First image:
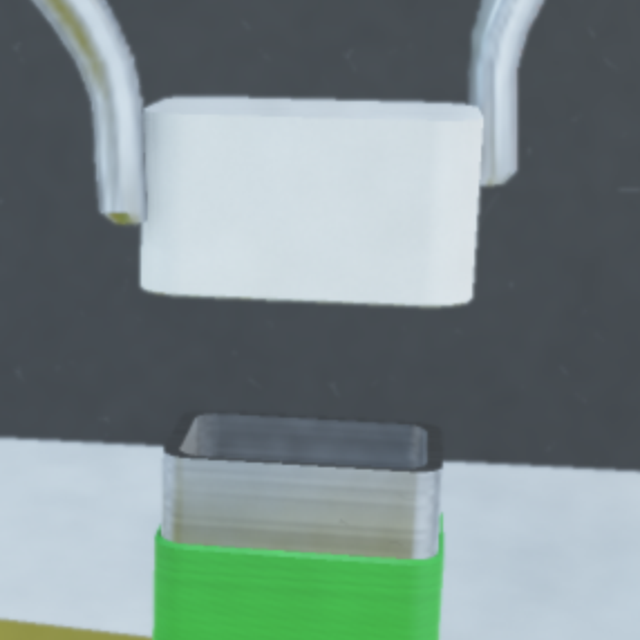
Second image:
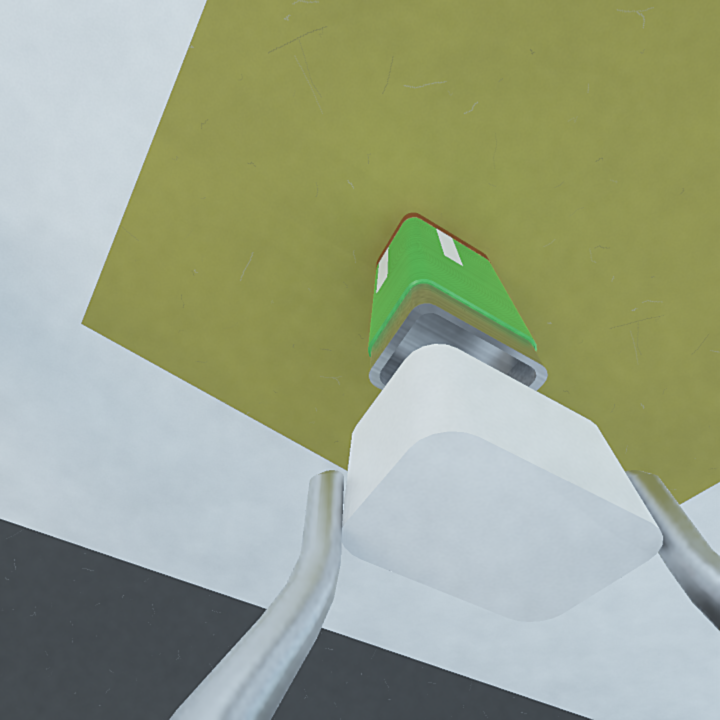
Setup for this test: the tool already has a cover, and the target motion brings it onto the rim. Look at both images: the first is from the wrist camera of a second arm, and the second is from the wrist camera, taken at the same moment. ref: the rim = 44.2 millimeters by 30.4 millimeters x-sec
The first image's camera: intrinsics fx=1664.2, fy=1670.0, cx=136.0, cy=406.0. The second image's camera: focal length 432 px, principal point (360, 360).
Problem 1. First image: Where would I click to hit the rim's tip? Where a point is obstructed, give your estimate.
(305, 439)

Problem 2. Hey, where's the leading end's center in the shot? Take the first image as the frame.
(308, 279)

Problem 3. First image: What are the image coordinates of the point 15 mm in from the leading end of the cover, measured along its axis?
(312, 185)

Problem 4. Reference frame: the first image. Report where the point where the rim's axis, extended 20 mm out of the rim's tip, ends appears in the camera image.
(310, 319)

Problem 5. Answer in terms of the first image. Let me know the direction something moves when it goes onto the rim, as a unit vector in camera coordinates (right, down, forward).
[-0.02, 0.97, 0.25]

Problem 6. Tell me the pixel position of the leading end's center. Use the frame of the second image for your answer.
(472, 440)

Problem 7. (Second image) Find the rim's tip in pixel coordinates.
(456, 376)

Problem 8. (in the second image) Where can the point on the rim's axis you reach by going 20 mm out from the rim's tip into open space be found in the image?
(466, 421)

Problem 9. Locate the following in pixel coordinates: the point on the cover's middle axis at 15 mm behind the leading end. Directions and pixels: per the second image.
(484, 490)

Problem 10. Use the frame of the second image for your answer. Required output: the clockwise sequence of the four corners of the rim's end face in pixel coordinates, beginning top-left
(420, 297), (554, 372), (486, 441), (363, 380)

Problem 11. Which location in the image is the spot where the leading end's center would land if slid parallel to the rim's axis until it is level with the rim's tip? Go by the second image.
(458, 377)

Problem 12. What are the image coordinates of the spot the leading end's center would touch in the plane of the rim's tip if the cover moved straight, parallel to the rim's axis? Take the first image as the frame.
(301, 439)

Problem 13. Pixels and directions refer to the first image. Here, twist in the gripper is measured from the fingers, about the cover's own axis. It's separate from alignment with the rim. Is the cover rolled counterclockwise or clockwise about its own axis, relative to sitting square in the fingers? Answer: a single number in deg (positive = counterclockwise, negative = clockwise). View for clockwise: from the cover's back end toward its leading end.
-29

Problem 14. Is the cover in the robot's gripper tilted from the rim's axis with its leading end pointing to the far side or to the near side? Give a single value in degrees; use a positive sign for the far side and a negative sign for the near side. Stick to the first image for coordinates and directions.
0

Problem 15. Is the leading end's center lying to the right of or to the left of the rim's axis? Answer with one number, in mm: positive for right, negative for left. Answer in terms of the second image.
0.5
